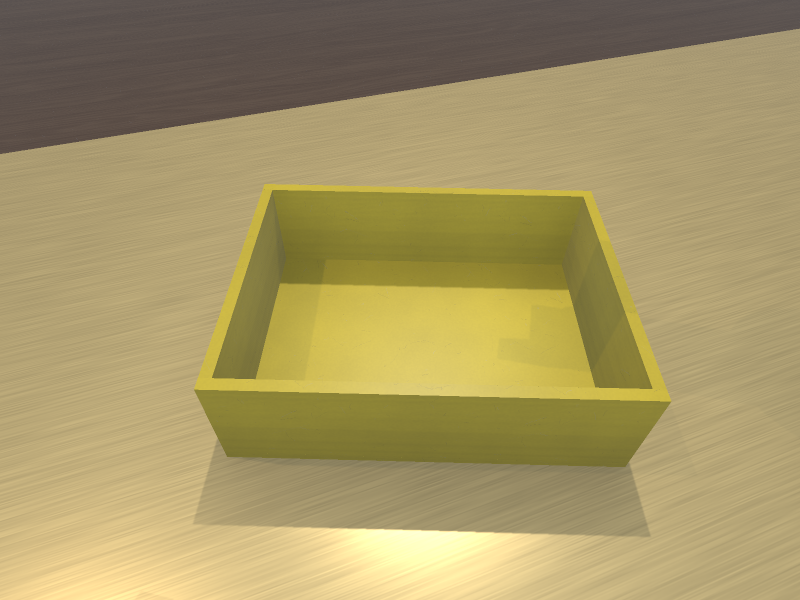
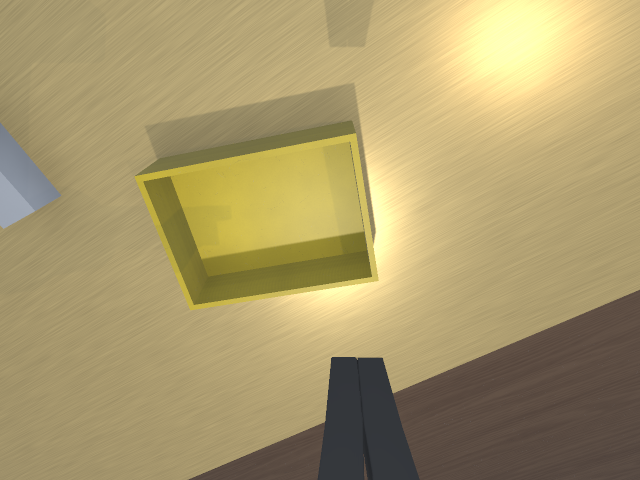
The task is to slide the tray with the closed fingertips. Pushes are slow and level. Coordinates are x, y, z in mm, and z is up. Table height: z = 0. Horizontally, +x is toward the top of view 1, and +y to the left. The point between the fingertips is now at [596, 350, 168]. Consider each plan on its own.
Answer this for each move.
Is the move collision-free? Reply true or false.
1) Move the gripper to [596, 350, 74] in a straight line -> true
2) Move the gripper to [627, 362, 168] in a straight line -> true
